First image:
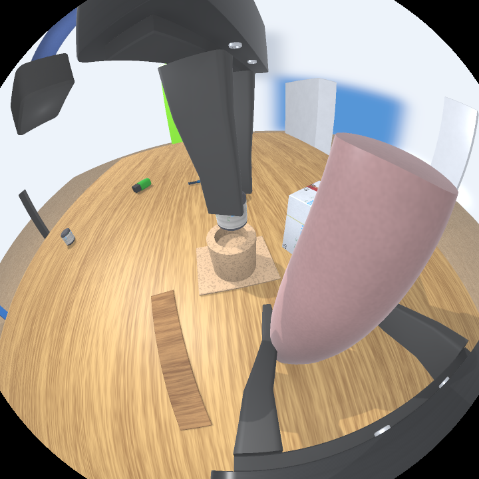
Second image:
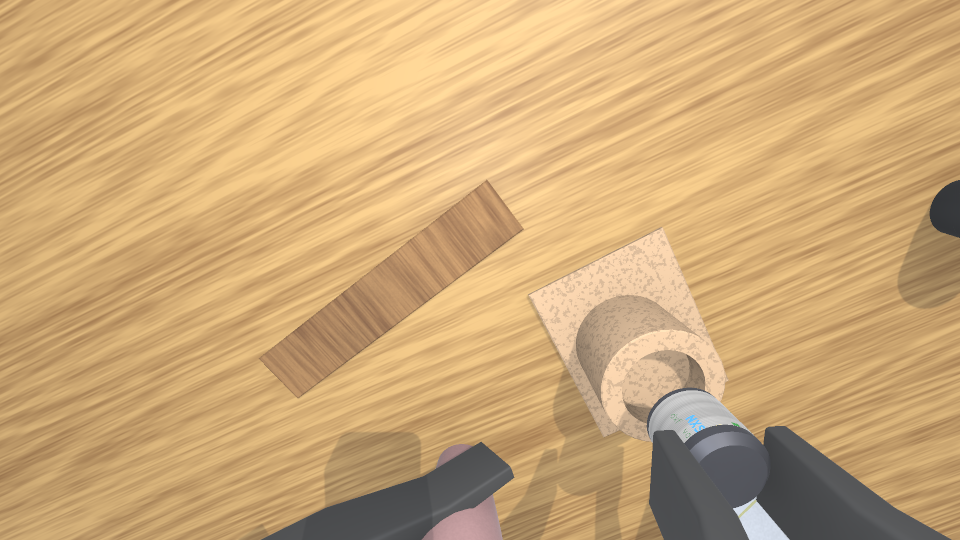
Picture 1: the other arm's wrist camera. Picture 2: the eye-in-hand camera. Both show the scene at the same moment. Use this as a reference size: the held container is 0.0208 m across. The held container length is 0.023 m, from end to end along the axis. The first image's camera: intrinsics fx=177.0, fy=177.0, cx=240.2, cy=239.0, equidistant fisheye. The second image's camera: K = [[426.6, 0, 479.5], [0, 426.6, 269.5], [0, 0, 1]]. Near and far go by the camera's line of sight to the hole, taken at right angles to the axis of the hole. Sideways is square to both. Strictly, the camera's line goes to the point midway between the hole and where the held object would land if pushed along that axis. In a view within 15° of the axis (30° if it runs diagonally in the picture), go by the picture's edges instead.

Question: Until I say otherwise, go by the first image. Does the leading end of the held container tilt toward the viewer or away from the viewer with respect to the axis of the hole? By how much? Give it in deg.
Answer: 0 degrees
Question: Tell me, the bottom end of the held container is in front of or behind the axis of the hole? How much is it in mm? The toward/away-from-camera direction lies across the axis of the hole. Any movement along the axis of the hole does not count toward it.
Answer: in front, 1 mm
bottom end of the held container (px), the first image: [232, 223]
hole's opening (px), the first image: [231, 235]
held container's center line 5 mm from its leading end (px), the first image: [231, 217]
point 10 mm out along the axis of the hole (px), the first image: [229, 225]
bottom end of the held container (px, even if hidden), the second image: [681, 417]
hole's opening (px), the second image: [663, 388]
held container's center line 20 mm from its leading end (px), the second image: [721, 467]
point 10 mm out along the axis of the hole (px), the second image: [678, 406]
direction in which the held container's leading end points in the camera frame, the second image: [-0.01, -0.24, 0.97]
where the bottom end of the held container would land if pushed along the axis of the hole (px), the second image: [663, 395]
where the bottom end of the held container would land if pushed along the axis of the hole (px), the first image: [233, 235]
